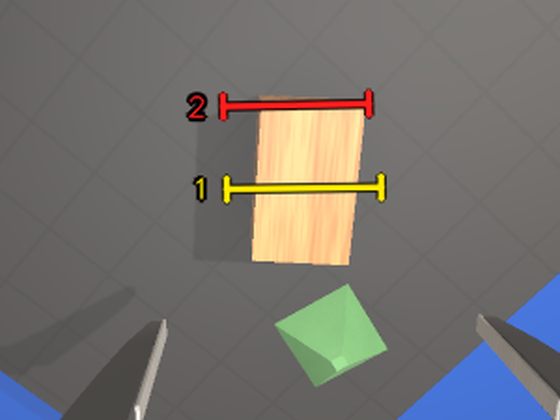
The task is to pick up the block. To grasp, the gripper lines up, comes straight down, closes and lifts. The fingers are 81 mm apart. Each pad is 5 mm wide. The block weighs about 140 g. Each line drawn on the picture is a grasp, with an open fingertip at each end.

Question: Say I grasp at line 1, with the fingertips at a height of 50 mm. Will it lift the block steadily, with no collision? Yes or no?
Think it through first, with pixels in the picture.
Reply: Open fingertips: (226, 189) and (381, 187)
Way in: clear.
The fingers overlap it by 6 mm from their tips.
Width at the pads: 51 mm
Once gripped, the pads press on it head-on.
Weight: about 140 g
Center of mass: (300, 175), 3 mm horizontally from the middle of where it's gripped
The pads can hold that.
Answer: Yes
